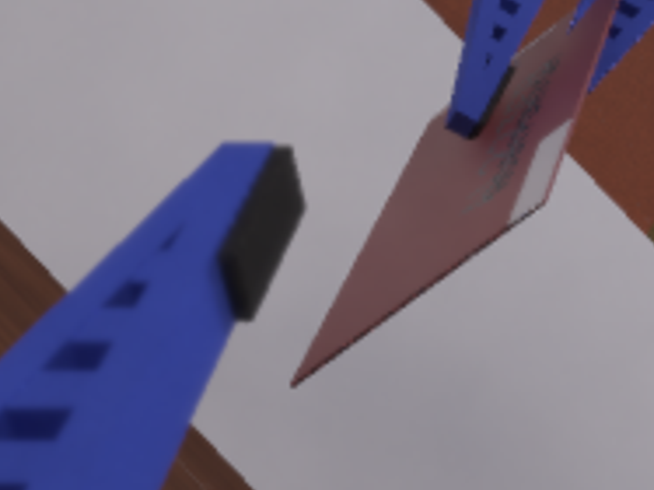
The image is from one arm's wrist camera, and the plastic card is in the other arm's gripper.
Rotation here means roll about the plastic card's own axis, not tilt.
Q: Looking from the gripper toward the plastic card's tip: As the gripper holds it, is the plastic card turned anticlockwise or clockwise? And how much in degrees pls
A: Anticlockwise, 18 deg
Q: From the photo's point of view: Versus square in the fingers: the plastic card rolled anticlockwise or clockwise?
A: Clockwise
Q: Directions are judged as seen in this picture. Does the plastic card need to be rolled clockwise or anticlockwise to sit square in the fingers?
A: Anticlockwise
